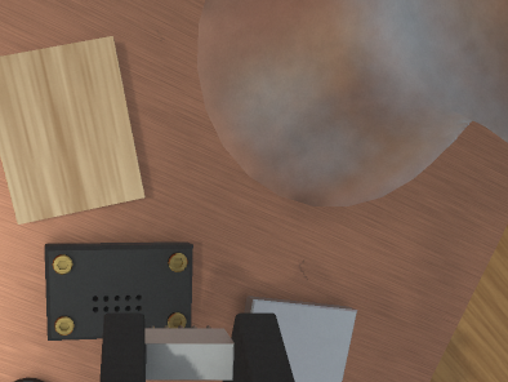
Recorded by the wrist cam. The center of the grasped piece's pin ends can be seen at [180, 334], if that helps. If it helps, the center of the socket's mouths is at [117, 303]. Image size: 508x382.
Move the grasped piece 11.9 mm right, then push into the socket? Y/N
No. That move goes the wrong way. Swing the grasped piece's back end 7.7° right, pivoting on its leading end. Shift the grasped piece 11.9 mm left. Then slide it straight in.
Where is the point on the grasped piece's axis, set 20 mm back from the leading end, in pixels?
[188, 360]
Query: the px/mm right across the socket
3.1
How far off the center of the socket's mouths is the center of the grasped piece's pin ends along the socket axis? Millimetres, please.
Hard to tell from nearly end-on: about 28 to 45 mm. A look from the side would help.
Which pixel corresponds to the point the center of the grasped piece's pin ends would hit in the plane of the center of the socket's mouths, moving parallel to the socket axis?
[153, 302]
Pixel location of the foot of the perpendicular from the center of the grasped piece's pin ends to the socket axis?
[132, 337]
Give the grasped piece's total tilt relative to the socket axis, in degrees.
7.7°
